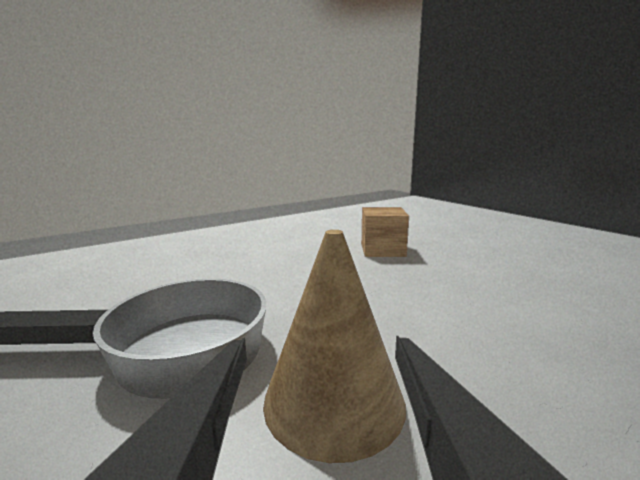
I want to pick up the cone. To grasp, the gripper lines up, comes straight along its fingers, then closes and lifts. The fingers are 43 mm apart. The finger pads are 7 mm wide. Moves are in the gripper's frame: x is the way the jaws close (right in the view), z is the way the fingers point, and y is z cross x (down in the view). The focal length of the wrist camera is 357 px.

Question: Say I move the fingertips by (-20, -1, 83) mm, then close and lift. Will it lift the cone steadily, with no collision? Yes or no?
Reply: No
